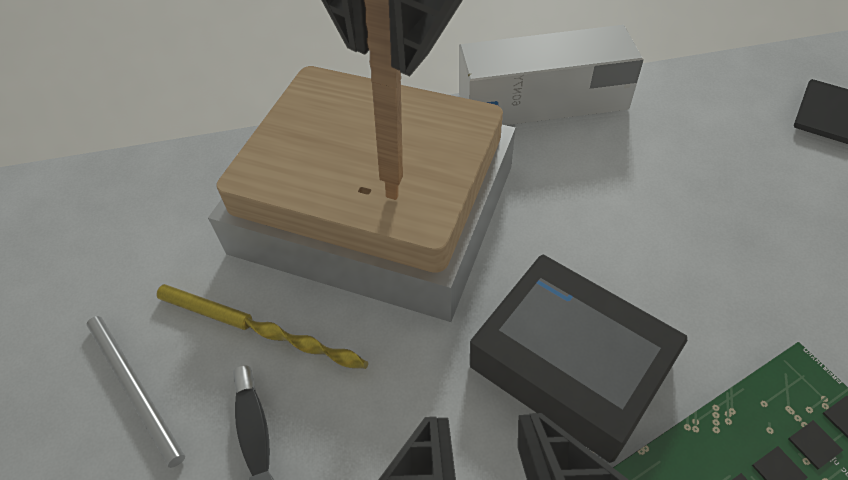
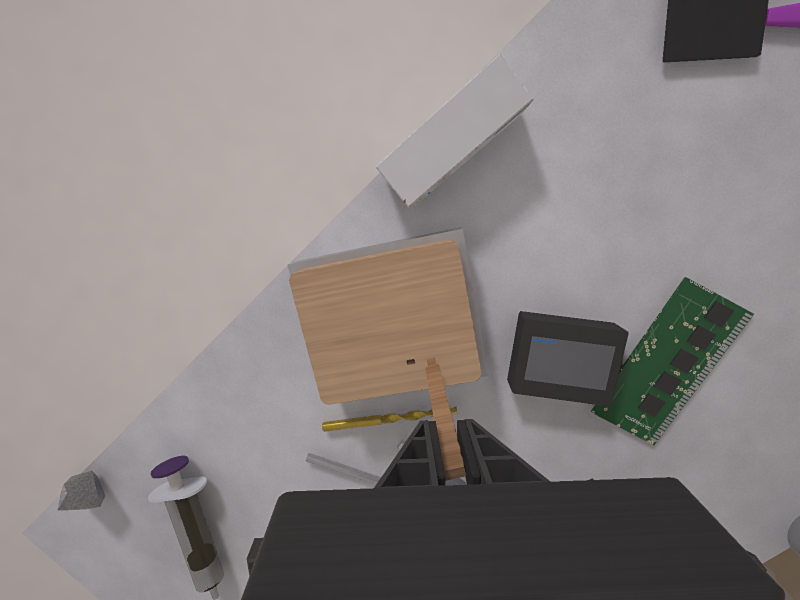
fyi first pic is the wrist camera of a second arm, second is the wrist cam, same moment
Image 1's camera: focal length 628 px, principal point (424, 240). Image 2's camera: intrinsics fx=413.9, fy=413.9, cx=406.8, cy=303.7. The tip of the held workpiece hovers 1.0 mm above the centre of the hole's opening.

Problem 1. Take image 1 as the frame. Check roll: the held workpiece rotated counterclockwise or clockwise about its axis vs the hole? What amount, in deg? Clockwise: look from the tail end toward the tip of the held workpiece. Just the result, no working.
counterclockwise, 1.7°

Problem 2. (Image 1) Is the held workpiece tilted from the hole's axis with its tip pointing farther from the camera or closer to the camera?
farther

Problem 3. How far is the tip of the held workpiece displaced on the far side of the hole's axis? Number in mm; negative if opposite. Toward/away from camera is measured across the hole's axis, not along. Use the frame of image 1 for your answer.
-5

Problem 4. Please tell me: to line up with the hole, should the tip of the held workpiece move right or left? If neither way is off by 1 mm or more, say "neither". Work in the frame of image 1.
left

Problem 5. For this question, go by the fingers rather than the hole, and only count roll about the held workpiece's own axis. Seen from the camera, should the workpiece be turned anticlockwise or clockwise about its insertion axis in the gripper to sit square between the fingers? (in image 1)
Clockwise

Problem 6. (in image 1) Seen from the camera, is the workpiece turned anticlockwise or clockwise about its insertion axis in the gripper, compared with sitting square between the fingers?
Anticlockwise

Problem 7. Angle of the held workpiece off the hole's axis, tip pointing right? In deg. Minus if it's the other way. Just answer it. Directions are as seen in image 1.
-2.0

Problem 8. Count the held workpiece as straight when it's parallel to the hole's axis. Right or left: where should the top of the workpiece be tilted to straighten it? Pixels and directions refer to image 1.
left
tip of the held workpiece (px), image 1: (392, 196)
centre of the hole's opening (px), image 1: (364, 190)
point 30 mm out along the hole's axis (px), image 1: (352, 118)
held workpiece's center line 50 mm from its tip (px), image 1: (386, 79)
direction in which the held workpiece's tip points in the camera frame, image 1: [-0.02, 0.50, 0.87]
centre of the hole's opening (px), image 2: (410, 362)
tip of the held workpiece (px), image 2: (430, 359)
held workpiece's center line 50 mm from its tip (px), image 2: (443, 420)
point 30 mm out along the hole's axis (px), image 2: (405, 388)
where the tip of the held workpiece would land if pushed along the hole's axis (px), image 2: (431, 359)
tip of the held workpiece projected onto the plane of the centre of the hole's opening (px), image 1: (392, 198)
